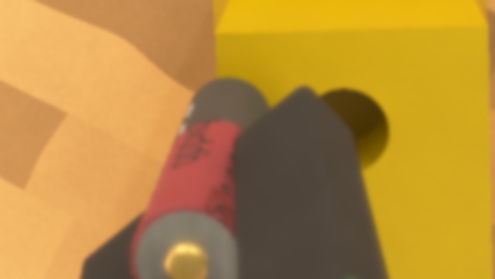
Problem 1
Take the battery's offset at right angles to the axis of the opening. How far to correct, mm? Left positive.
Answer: -14 mm

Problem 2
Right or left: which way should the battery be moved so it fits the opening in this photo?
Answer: right
